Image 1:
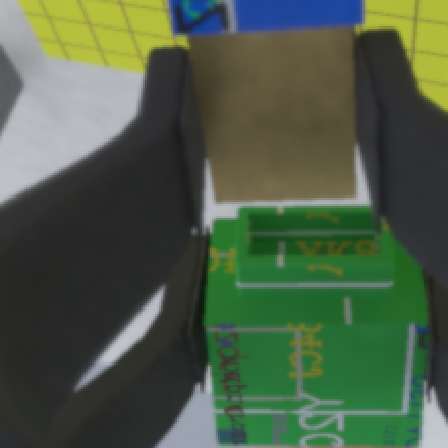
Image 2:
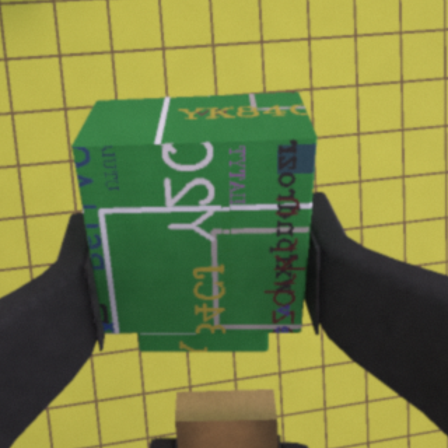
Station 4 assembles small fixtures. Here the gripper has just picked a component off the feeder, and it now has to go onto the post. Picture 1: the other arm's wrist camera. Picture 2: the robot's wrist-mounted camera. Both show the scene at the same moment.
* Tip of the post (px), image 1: (285, 180)
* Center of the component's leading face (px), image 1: (312, 232)
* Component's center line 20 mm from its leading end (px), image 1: (314, 309)
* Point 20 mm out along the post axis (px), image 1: (293, 267)
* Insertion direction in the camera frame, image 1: [-0.12, -0.78, -0.61]
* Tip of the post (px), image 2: (225, 405)
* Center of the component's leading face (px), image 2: (203, 332)
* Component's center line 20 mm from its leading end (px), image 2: (199, 246)
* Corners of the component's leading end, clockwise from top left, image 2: (145, 313), (264, 312), (268, 353), (138, 353)
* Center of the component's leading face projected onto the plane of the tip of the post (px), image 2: (209, 392)
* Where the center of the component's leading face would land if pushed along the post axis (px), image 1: (307, 161)
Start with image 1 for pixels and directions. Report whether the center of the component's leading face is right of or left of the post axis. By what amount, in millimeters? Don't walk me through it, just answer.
3.5 mm right
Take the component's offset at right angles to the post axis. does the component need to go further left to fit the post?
yes
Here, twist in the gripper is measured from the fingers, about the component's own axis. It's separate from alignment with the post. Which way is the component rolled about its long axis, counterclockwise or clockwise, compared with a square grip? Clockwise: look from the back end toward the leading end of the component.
Clockwise
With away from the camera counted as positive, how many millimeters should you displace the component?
-3.6 mm
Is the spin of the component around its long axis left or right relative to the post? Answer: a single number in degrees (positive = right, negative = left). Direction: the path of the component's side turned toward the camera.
0
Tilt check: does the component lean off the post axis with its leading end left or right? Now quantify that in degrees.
2° right
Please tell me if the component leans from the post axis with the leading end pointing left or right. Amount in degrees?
2° right
